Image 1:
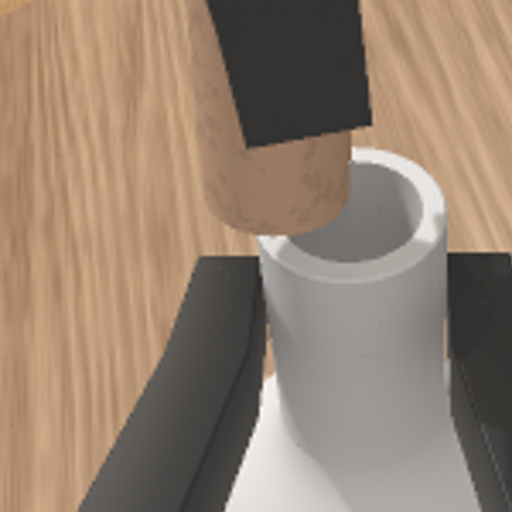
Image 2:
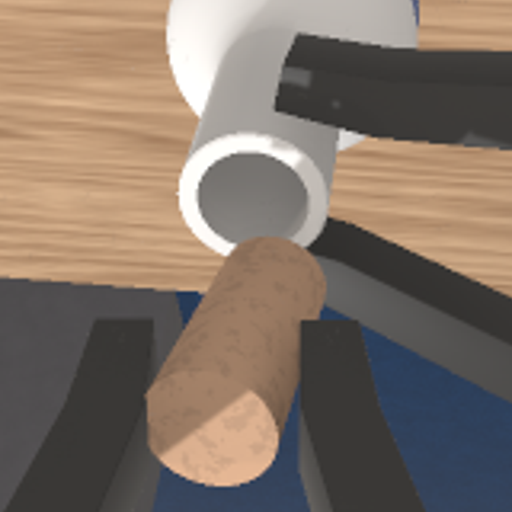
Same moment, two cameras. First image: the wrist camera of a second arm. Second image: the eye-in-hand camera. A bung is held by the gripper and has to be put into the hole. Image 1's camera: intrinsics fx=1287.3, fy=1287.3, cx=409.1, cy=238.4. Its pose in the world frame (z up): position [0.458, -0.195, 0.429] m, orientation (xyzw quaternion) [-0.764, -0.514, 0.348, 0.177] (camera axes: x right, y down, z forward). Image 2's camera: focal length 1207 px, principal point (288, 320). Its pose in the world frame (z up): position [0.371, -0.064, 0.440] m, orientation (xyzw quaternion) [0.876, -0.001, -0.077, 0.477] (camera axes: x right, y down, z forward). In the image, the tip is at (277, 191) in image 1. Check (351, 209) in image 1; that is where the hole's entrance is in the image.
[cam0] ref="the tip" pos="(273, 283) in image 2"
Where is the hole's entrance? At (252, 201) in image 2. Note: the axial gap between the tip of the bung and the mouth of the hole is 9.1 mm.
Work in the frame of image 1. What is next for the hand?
Tilt the bung's back end 4 degrees left and 7 degrees closer to the camera, pivoting on its tip. Shift the bung 8.7 mm right and 5.2 mm farther from the camera. Then push it straight in.
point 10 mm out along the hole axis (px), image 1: (347, 150)
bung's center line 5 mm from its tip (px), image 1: (276, 156)
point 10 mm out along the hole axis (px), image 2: (244, 235)
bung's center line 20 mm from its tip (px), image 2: (242, 352)
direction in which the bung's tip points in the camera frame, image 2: [0.21, -0.53, 0.82]
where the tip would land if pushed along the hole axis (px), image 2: (279, 250)
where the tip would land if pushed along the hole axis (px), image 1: (283, 245)
